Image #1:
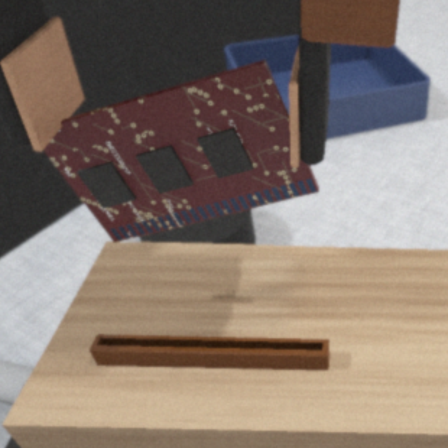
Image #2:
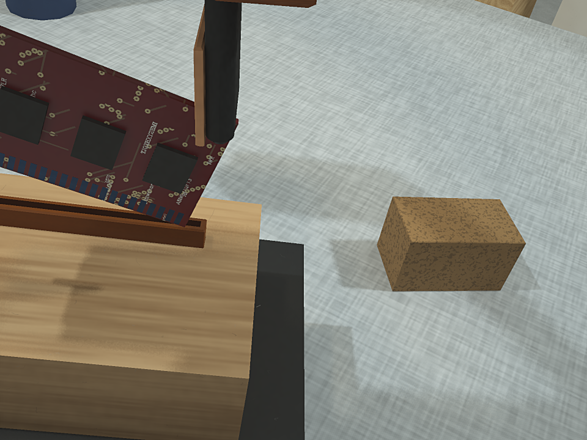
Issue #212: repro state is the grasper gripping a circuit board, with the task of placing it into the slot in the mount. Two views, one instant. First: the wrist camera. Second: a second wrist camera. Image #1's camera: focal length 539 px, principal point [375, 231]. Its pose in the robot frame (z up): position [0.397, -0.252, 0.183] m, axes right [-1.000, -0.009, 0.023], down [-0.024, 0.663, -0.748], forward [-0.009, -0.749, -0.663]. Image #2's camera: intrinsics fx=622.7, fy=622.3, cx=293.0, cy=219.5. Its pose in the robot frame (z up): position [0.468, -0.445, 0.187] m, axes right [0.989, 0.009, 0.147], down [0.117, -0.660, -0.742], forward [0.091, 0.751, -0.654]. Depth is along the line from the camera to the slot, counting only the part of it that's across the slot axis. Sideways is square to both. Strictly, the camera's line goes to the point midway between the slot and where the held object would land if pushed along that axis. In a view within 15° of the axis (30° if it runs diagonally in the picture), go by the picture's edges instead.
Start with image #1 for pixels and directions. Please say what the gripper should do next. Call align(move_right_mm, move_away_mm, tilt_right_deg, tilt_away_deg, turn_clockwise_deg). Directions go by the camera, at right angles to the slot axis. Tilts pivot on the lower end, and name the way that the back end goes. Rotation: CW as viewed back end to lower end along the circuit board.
align(-7.7, -16.7, 15, -10, 1)
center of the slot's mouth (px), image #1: [210, 344]
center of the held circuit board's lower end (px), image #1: [214, 216]
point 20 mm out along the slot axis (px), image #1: [193, 284]
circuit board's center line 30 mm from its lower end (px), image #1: [144, 98]
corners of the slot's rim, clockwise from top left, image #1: [100, 337], [322, 342], [322, 350], [96, 345]
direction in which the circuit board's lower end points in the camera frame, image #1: [0.28, 0.76, 0.59]
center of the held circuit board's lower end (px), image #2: [64, 185]
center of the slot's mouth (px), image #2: [96, 212]
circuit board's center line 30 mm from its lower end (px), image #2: [100, 68]
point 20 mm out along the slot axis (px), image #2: [91, 146]
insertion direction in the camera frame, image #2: [-0.15, 0.74, 0.65]
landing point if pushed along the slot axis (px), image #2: [73, 264]
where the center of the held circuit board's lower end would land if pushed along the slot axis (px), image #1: [229, 285]
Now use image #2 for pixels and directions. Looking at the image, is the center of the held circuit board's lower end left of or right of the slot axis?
left
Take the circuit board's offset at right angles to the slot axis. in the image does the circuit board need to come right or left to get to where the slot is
right
